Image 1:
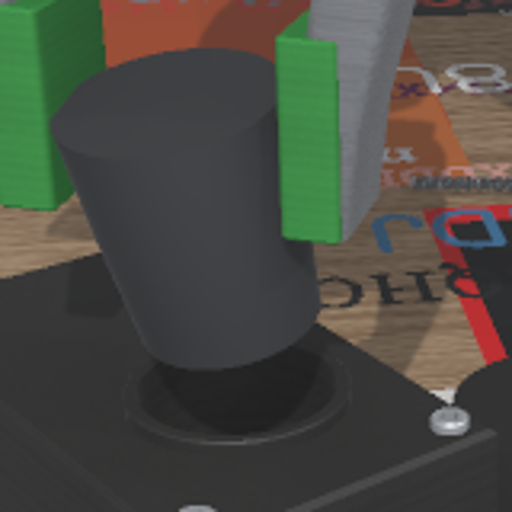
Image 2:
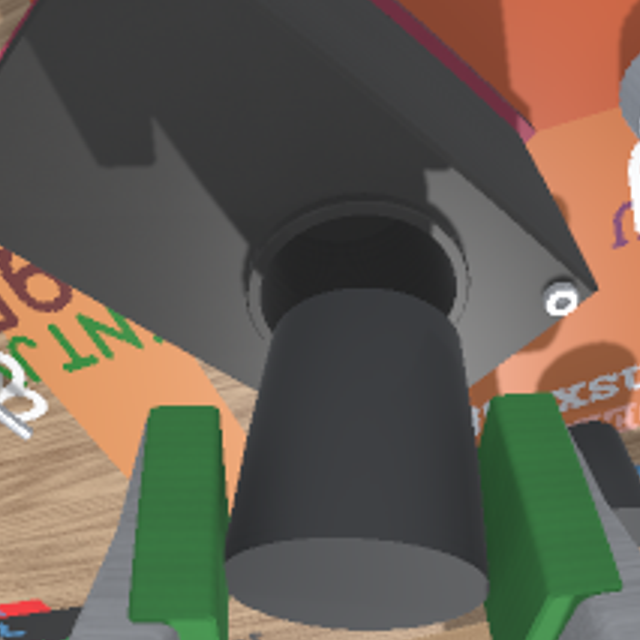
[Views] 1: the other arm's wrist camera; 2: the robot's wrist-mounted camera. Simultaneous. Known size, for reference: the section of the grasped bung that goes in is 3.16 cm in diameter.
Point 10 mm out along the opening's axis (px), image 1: (233, 330)
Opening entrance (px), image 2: (359, 297)
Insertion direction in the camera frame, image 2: [-0.01, -0.66, 0.75]
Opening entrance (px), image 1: (238, 385)
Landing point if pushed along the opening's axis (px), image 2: (359, 297)
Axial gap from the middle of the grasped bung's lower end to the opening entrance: 12 mm
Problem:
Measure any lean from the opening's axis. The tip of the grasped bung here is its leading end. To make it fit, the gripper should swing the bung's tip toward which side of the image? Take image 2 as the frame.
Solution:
Left
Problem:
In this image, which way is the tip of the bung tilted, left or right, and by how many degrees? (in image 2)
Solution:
Right, 8 degrees
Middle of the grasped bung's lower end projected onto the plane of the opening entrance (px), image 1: (238, 385)
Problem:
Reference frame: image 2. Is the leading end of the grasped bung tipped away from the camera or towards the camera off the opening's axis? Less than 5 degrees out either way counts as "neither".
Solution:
Towards
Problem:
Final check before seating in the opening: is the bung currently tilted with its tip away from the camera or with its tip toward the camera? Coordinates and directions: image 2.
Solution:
It is tilted with its tip 8° toward the camera.
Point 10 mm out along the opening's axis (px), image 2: (364, 339)
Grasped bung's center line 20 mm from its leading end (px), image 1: (199, 206)
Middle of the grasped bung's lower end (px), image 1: (231, 316)
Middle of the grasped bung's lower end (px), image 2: (366, 351)
